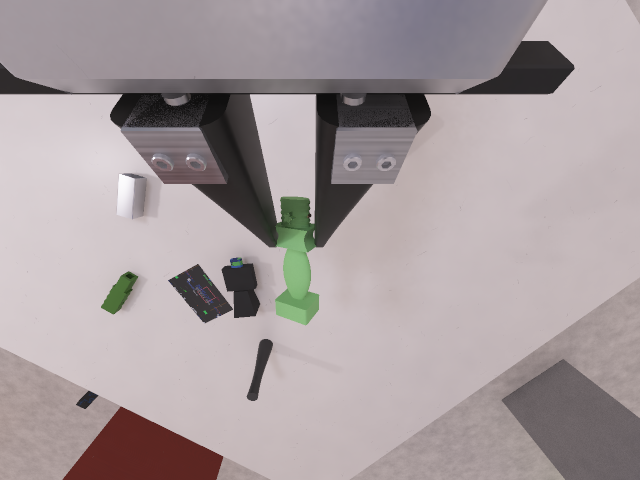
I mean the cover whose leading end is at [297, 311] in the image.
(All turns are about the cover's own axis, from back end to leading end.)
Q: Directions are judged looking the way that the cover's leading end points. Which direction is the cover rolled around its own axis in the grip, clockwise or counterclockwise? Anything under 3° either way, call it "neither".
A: Clockwise

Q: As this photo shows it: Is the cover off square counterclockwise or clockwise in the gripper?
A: Clockwise

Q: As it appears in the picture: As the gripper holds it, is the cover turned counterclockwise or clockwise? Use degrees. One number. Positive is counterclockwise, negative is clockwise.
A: -27

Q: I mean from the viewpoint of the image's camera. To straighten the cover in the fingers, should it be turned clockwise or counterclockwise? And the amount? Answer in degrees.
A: Counterclockwise, 27°

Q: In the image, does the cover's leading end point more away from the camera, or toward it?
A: Away
